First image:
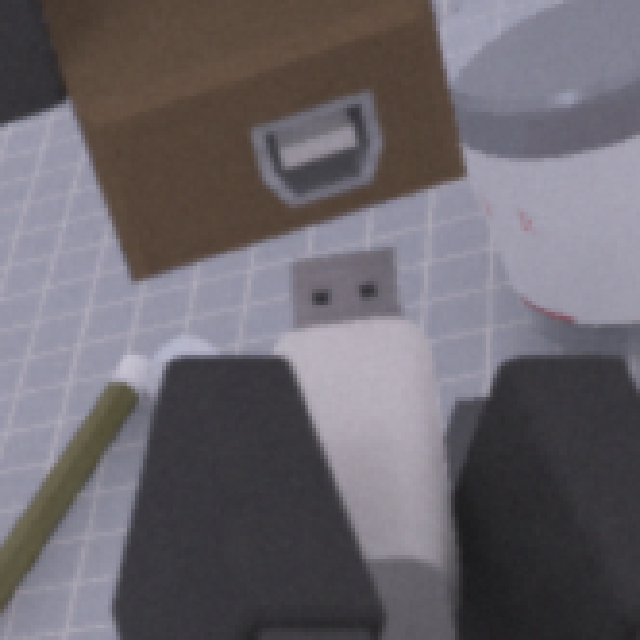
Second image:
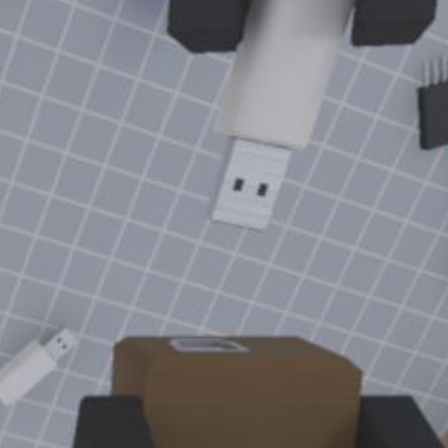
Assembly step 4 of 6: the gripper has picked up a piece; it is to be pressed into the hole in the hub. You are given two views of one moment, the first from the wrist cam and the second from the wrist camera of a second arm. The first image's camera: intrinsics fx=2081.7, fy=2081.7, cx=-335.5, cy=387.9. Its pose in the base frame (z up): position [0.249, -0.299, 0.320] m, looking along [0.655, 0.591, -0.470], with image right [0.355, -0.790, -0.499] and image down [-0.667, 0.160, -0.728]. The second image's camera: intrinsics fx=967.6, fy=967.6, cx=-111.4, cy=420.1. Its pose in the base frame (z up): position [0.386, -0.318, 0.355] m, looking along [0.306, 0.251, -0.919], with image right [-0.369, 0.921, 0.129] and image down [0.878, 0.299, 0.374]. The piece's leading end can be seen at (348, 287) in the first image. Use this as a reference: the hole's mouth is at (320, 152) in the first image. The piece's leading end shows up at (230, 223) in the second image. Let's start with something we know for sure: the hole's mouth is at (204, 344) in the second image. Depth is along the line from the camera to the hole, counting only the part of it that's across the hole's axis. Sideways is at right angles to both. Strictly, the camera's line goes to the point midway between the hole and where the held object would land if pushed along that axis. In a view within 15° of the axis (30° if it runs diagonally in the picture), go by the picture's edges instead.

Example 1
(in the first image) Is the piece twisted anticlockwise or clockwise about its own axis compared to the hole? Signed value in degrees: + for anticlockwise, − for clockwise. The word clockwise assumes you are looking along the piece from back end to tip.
-3

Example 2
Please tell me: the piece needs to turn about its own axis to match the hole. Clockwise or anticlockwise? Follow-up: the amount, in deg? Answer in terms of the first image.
3° anticlockwise

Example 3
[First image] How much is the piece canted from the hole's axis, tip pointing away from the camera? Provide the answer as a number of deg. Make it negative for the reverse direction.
6

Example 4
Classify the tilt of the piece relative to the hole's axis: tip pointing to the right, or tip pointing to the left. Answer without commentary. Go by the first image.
Right

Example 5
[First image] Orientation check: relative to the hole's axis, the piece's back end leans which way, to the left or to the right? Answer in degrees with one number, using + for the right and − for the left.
-11

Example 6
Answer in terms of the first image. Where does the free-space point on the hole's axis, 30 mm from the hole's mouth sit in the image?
(418, 372)

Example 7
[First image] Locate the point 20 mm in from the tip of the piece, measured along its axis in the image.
(359, 448)

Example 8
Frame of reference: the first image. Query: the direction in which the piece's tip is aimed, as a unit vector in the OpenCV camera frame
[0.20, -0.63, 0.75]

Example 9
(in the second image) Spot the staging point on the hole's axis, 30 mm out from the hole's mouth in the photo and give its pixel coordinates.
(222, 141)

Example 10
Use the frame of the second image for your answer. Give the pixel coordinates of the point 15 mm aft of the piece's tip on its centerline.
(264, 119)

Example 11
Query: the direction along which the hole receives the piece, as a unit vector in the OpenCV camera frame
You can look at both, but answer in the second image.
[0.00, 0.97, 0.26]

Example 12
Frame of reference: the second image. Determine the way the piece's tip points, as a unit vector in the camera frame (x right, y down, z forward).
[-0.20, 0.92, 0.34]

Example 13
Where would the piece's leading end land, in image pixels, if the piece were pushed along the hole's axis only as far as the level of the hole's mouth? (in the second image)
(219, 345)

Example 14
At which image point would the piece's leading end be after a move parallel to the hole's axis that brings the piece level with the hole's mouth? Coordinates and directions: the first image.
(294, 160)

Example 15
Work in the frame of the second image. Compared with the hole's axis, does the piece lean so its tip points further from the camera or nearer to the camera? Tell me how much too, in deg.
1° further
